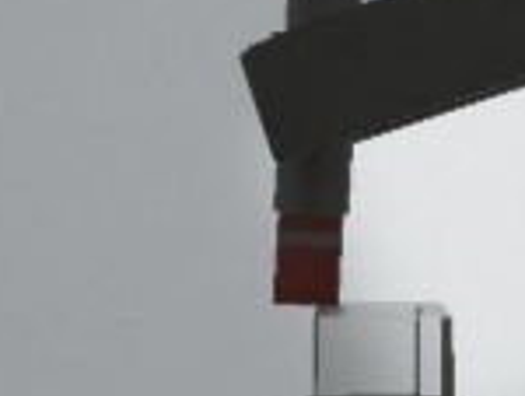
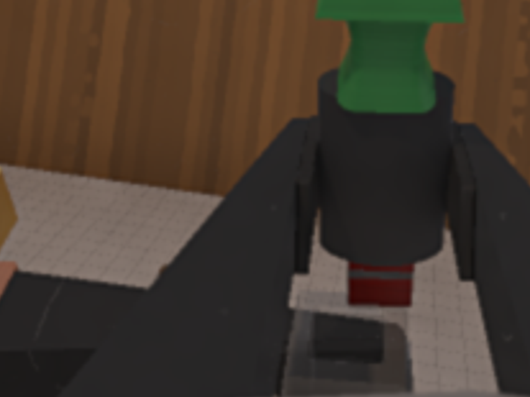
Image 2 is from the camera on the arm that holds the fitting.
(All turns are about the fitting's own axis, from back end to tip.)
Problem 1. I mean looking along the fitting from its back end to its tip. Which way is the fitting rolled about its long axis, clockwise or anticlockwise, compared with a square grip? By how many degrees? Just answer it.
0 deg
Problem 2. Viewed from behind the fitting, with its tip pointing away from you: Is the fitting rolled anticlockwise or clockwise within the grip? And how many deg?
0 deg
